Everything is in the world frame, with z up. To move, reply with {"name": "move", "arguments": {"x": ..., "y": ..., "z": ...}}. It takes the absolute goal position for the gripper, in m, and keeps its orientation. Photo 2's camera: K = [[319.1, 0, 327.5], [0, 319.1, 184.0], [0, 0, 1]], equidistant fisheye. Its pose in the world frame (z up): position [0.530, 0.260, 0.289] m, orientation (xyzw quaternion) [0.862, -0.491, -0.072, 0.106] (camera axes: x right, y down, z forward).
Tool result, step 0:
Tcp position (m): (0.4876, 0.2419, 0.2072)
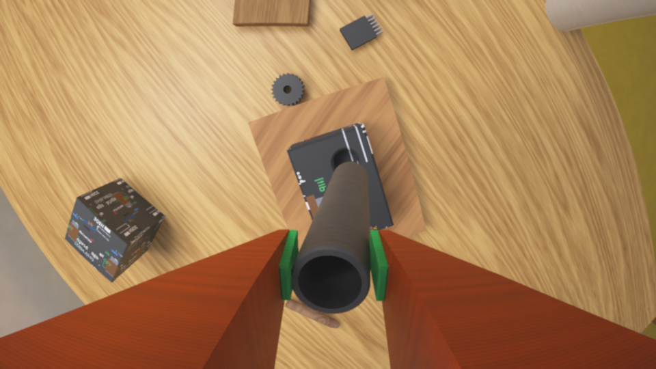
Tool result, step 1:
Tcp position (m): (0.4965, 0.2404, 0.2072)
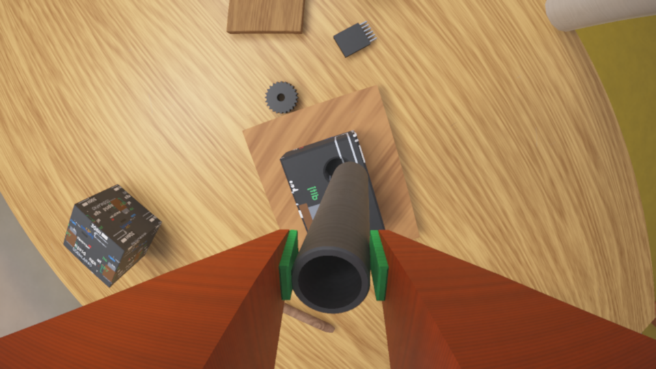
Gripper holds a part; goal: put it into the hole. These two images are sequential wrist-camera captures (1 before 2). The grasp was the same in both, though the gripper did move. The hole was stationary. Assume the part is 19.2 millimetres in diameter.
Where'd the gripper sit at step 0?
(0.4876, 0.2419, 0.2072)

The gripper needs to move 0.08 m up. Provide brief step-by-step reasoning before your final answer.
Now at (0.4965, 0.2404, 0.2072)
Move by (0.0000, 0.0000, 0.0800)
x: 0.4965 + 0.0000 = 0.4965
y: 0.2404 + 0.0000 = 0.2404
z: 0.2072 + 0.0800 = 0.2872
Answer: {"name": "move", "arguments": {"x": 0.4965, "y": 0.2404, "z": 0.2872}}
